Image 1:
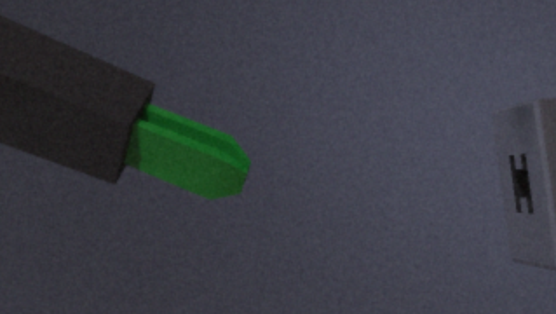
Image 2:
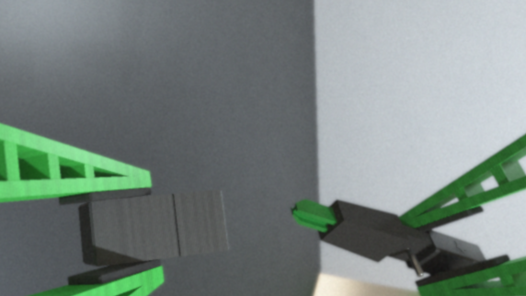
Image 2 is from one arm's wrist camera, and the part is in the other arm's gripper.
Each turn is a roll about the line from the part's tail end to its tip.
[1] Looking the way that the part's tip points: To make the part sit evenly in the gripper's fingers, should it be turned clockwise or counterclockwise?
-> Counterclockwise
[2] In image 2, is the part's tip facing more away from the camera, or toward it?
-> Toward
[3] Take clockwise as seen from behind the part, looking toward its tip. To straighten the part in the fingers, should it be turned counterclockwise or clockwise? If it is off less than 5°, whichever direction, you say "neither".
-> Counterclockwise
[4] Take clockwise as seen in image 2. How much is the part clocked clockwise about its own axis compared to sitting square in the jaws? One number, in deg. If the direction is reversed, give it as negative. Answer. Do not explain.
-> -17
